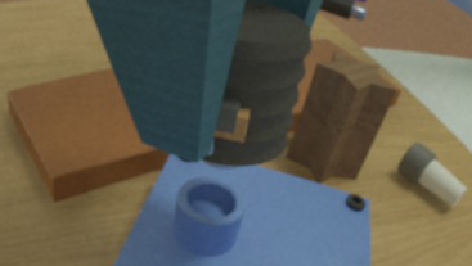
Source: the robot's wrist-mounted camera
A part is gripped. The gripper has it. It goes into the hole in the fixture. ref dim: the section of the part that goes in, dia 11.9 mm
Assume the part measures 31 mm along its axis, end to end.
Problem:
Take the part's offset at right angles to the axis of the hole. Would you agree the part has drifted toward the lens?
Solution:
Yes
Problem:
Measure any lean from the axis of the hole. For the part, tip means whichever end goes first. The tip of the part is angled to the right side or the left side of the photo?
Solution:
It is angled to the right side.
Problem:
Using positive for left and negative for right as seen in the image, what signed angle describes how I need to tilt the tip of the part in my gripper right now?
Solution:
3°
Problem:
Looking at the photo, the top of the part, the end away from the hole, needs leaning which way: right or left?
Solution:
right
